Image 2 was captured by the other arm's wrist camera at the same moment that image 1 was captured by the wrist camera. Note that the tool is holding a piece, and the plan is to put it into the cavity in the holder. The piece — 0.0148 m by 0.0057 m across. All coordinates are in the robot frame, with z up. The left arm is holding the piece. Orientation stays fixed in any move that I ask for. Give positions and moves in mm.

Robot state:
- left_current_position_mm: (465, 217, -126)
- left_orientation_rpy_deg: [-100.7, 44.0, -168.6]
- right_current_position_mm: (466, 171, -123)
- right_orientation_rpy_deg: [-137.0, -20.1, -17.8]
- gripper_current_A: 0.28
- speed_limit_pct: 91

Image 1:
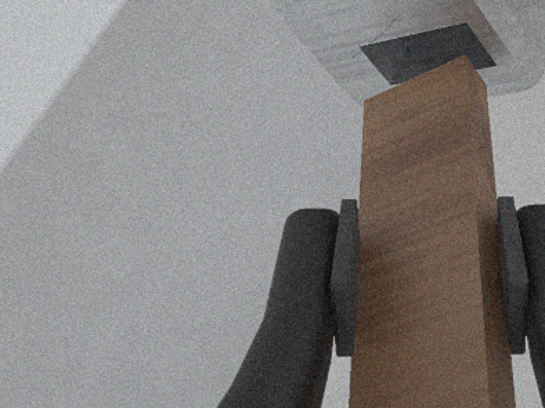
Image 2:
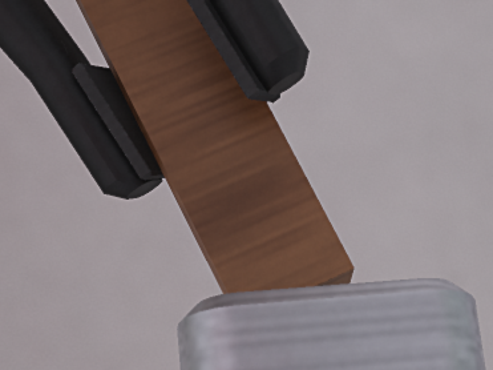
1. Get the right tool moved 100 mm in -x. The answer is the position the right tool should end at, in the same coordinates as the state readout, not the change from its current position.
(366, 171, -123)
